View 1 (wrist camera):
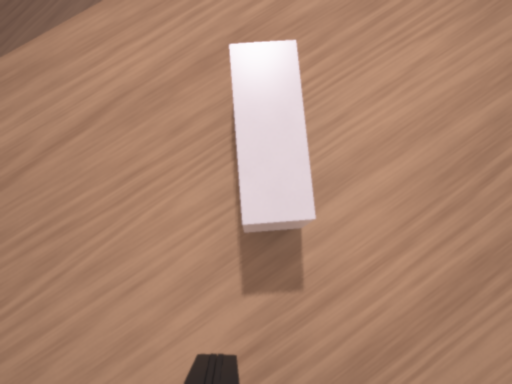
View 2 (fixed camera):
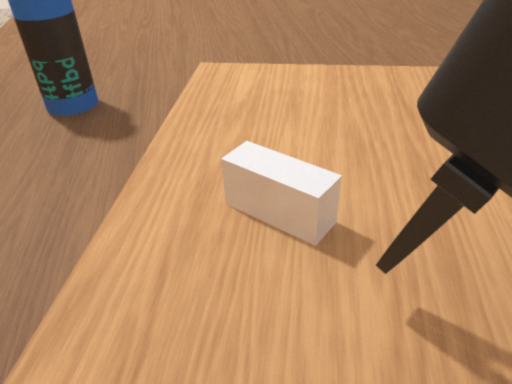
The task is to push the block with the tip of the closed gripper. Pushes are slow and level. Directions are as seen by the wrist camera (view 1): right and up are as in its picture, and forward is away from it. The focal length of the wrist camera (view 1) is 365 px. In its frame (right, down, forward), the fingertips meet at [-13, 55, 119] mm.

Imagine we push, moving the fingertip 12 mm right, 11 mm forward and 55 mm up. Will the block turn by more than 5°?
No.

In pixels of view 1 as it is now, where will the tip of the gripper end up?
[255, 192]

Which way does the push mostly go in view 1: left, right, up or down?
up
